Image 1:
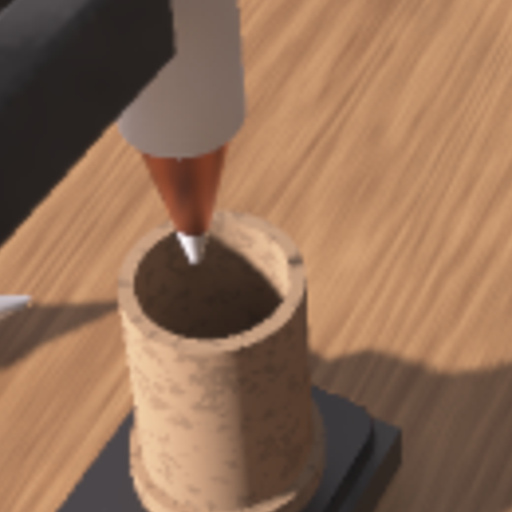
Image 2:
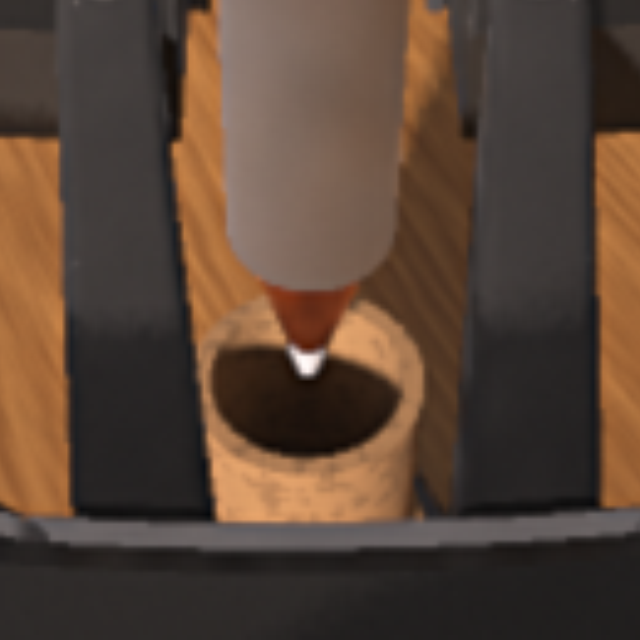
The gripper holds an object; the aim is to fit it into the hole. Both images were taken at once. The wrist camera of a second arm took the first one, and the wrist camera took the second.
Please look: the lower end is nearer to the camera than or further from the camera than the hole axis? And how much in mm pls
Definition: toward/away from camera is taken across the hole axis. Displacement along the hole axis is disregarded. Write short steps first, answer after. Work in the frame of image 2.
Image 2: lower end at [308, 368], hole at [307, 379]
Image 1: lower end at [196, 257], hole at [212, 279]
Let g be the gap along the axis, d the offset away from image 2's camera, and s the offset to the right in image 2
s ≈ 0.2 mm
In image 2 it looks 1.4 mm out along the axis: 0.52 g + 0.85 d = 1.4
In image 1 it looks -2.0 mm across the axis (right is positive): 0.85 d + 0.53 s = -2.0
Solving: g = 6.7 mm, d = -2.5 mm
Answer: 2.5 mm nearer
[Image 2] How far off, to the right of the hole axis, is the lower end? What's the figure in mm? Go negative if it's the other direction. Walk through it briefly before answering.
Lower end at [308, 368], hole at [307, 379]
Gap along the axis ≈ 6.7 mm
Pushed straight in, it lands at [308, 396]
Its miss has a component of 1.4 px to the right
Scale that way ≈ 8.4 px/mm
Offset = 1.4 / 8.4 = 0.2 mm
Answer: 0.2
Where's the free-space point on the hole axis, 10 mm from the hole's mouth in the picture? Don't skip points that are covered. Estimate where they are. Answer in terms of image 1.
[207, 234]
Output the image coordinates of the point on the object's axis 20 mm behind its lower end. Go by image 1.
[186, 161]
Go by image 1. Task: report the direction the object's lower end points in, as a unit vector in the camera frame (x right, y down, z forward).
[-0.02, 0.73, 0.68]
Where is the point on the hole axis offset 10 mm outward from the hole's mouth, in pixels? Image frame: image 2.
[307, 337]
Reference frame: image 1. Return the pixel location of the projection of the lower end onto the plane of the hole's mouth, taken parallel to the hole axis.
[199, 287]
